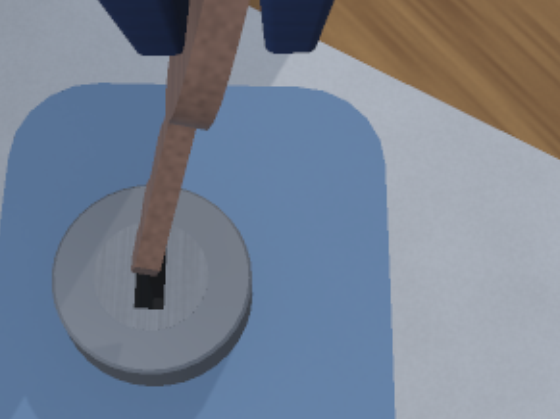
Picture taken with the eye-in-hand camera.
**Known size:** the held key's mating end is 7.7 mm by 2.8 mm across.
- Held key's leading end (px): (143, 267)
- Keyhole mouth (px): (150, 275)
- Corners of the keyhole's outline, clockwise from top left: (137, 241), (167, 242), (163, 309), (134, 308)
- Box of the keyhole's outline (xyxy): [134, 241, 167, 309]
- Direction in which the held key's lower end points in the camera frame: [-0.27, 0.87, 0.42]
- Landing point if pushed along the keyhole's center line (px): (148, 286)
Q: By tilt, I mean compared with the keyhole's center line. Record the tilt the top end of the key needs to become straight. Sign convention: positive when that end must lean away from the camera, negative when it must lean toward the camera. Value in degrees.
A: -28°
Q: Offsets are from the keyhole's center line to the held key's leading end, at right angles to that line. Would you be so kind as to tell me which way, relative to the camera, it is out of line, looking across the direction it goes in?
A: Toward the camera
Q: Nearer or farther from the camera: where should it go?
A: farther
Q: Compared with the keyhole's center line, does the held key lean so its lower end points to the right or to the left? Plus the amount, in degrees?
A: Left, 22 degrees
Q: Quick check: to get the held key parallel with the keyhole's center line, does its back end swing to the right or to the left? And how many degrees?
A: Left, 22 degrees
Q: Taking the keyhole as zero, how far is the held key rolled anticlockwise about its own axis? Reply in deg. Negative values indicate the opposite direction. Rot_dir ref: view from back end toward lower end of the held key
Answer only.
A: 0
